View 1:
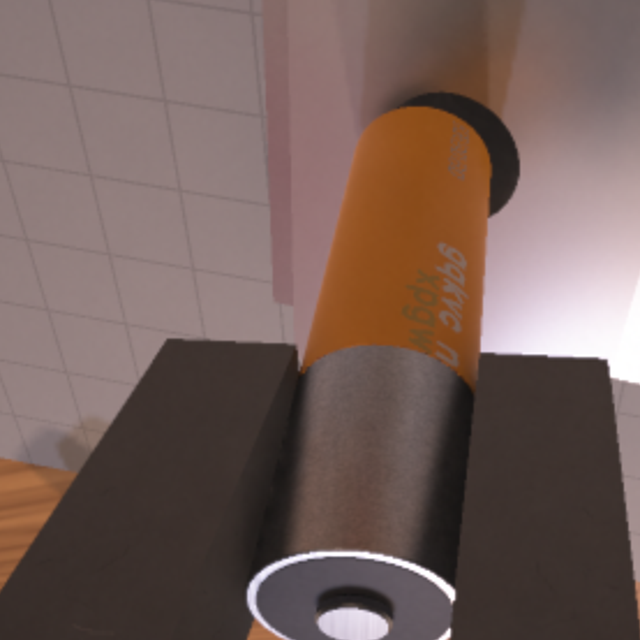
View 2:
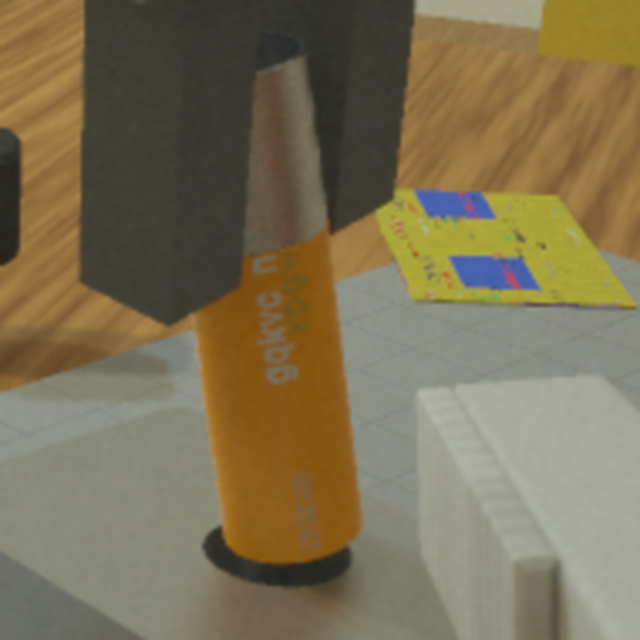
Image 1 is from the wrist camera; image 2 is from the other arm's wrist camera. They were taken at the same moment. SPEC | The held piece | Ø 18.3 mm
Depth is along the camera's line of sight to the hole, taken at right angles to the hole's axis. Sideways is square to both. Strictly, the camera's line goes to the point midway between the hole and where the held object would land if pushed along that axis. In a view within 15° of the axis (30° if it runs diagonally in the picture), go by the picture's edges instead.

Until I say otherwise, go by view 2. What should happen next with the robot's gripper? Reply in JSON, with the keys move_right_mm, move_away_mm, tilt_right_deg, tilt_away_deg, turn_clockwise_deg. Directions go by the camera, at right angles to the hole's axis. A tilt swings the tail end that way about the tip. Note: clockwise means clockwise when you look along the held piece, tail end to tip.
{"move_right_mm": -1.8, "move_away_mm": -2.5, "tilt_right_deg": 11, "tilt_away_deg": 3, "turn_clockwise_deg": 0}
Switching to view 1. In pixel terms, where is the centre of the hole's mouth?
x=449, y=161
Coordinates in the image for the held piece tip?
x=423, y=165
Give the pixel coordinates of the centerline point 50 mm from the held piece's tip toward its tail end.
x=377, y=466
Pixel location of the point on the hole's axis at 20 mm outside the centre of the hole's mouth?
x=410, y=237
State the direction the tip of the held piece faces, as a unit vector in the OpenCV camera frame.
[0.01, -0.71, 0.70]
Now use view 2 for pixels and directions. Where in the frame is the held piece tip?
x=293, y=529
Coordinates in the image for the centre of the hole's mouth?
x=277, y=550
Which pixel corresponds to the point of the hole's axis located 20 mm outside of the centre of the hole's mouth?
x=289, y=410
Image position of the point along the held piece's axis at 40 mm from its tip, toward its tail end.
x=256, y=248
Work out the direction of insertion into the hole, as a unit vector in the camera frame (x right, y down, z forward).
[-0.05, 0.93, 0.37]
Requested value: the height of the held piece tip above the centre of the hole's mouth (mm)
2.0 mm
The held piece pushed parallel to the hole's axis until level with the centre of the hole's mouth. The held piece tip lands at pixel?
x=292, y=543
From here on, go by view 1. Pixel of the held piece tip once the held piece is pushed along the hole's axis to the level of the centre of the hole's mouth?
x=426, y=159
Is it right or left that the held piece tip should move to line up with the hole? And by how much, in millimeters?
Right, 2.8 mm
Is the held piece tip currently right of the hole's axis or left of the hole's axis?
Left
